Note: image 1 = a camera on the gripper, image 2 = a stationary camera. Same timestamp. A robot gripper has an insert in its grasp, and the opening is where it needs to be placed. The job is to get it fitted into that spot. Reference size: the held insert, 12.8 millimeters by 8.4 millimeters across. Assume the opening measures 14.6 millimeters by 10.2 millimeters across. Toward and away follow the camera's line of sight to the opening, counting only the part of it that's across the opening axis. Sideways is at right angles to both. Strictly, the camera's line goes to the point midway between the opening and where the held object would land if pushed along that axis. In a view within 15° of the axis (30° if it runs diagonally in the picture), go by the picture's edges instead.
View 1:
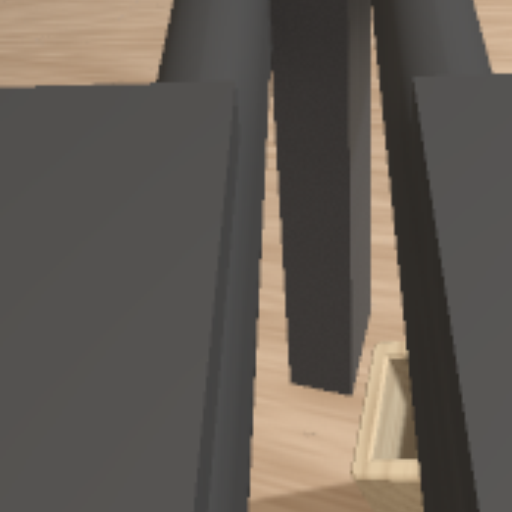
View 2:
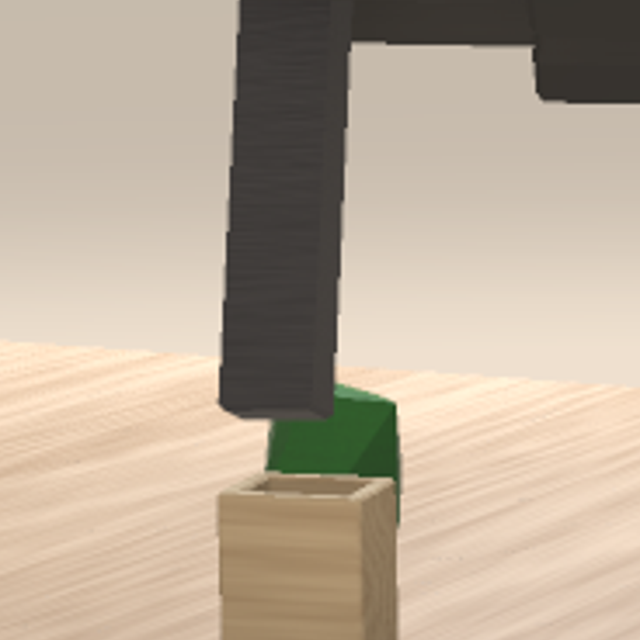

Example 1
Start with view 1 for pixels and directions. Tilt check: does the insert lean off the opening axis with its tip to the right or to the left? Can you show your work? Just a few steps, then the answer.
Tip at (331, 350)
50 mm back along its center line: (324, 62)
If it were straight, that would be at (174, 78)
The difference has a component of 136.1 px to the right
At about 8.86 px/mm, that's 136.1 / 8.86 = 15.4 mm
Its upper end leans asin(15.4 / 50) = 18° that way, so its tip points to the left
Answer: Left
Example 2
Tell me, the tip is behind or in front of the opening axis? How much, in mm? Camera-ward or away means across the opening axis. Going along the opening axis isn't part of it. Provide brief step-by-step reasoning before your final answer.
View 1: tip at (331, 350), opening at (413, 404)
View 2: tip at (275, 415), opening at (306, 485)
Let g be the gap along the axis, d the offset away from view 1's camera, and s the offset to the right in view 1
s ≈ -6.2 mm
In view 1 it looks 11.0 mm out along the axis: 0.61 g + 0.79 d + 0.03 s = 11.0
In view 2 it looks 9.2 mm out along the axis: 0.98 g - 0.05 d + 0.18 s = 9.2
Solving: g = 10.8 mm, d = 5.8 mm
Answer: Behind, 5.8 mm
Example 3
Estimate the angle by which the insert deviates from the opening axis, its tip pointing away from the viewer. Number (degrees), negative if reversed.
10
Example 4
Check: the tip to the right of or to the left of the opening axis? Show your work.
Tip at (331, 350), opening at (413, 404)
Gap along the axis ≈ 10.8 mm
Pushed straight in, it lands at (359, 398)
Its miss has a component of 45.0 px to the left
Scale that way ≈ 7.31 px/mm
Offset = 45.0 / 7.31 = 6.2 mm
Answer: Left
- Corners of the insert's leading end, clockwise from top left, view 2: (224, 411), (308, 409), (326, 419), (244, 421)
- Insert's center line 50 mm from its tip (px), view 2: (294, 44)
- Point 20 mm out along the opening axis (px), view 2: (303, 336)
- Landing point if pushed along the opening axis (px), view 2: (277, 497)
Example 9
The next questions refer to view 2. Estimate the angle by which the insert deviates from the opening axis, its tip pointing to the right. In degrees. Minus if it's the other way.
-4
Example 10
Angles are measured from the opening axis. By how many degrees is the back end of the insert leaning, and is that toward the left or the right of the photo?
4°, toward the right.
